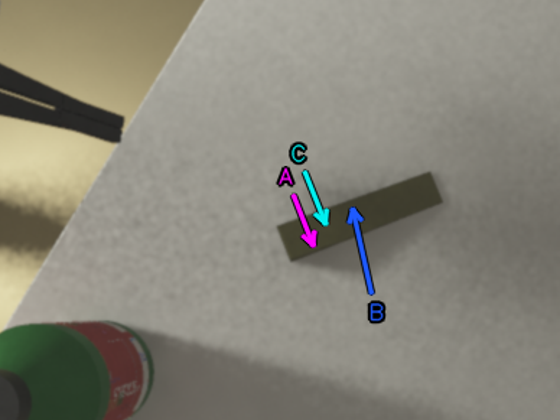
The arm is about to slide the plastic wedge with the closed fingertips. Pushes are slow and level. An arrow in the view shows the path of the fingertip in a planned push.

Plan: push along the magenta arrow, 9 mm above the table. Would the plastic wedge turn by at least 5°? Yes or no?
Yes
